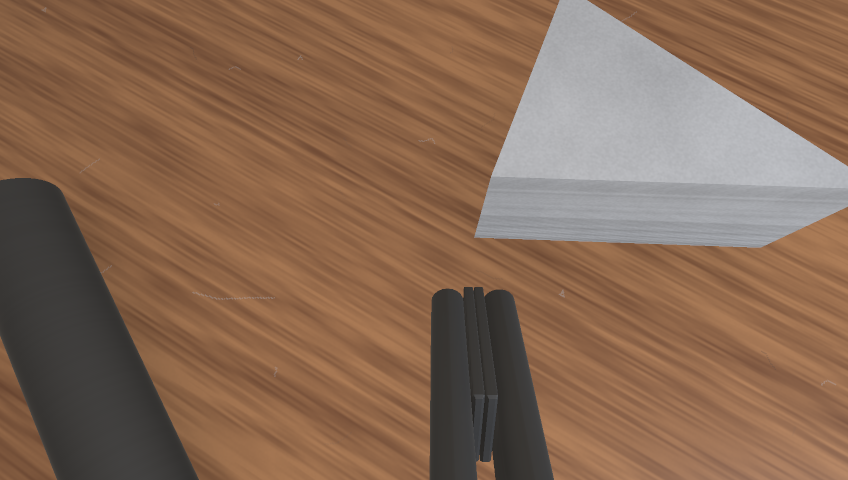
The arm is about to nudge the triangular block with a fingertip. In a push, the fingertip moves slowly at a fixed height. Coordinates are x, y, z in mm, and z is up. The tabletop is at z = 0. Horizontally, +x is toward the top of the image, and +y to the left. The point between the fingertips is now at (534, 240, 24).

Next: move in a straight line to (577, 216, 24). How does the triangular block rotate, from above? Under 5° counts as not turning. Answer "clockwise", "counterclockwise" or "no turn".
clockwise
